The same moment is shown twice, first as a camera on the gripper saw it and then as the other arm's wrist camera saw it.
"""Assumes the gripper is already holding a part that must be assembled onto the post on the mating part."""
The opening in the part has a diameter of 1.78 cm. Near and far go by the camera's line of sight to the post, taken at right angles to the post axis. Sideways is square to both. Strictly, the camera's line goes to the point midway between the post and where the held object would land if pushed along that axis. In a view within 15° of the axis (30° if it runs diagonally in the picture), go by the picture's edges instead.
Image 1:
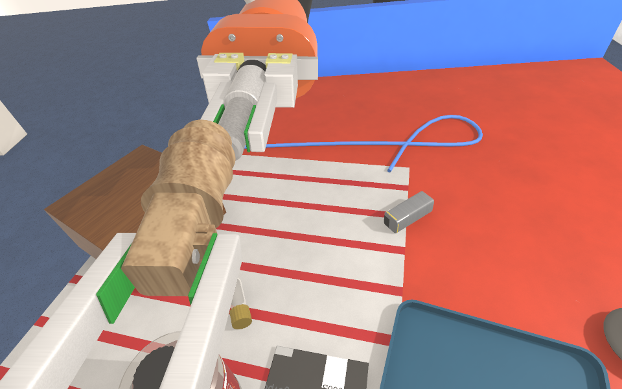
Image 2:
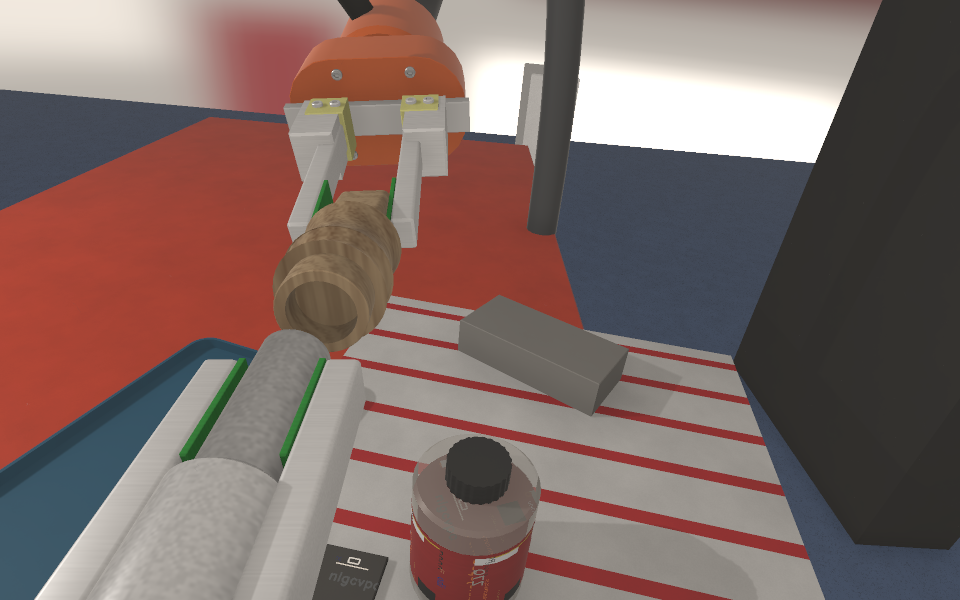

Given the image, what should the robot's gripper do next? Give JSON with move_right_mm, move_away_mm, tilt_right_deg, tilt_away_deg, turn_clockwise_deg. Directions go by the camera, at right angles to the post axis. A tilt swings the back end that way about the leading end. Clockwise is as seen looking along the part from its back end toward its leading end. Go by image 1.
{"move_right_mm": 9.9, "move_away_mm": 5.0, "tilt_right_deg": -4, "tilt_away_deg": -3, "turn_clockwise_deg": 0}
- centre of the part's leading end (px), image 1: (207, 139)
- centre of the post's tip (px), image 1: (225, 150)
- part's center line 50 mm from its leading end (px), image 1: (179, 221)
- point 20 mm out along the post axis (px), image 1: (215, 175)
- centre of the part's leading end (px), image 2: (321, 313)
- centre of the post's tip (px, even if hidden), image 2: (298, 352)
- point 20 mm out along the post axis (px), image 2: (319, 309)
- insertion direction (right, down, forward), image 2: [0.00, 0.53, -0.85]
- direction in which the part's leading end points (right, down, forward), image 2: [0.04, 0.46, -0.89]
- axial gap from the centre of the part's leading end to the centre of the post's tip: 4.1 mm
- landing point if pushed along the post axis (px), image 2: (317, 322)
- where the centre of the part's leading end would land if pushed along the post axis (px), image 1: (209, 135)
